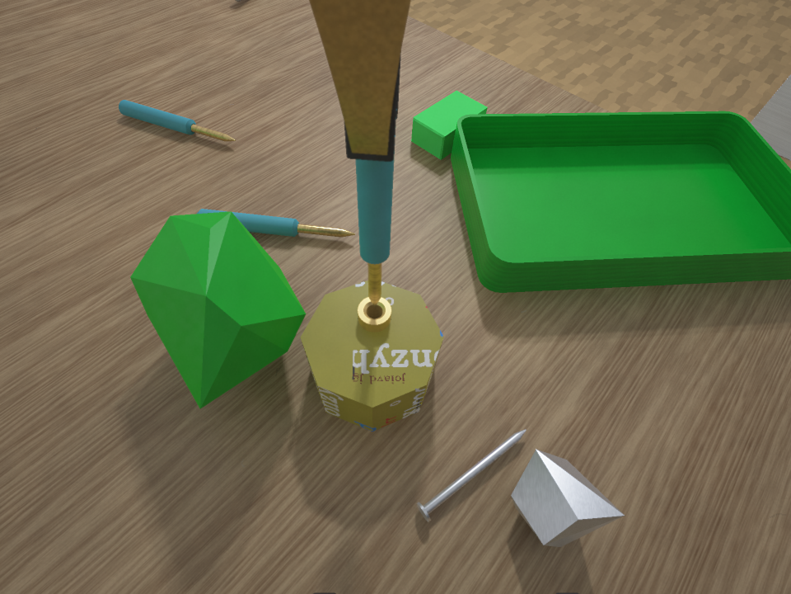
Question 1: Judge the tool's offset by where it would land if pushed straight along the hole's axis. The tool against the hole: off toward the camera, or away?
away

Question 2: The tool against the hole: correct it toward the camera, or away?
toward the camera

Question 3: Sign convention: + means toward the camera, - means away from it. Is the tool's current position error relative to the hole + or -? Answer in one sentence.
The error is -.
